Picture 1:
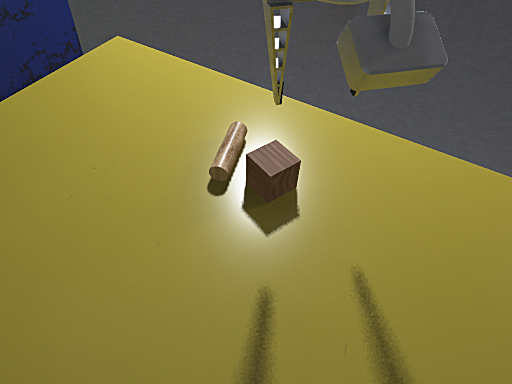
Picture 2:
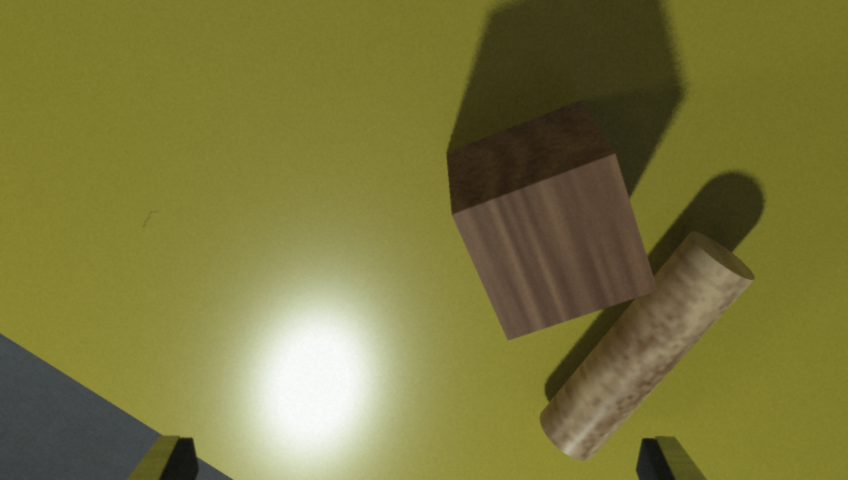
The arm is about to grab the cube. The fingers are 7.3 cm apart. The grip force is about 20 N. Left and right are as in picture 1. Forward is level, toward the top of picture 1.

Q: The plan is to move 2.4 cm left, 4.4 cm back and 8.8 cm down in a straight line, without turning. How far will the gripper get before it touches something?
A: All the way
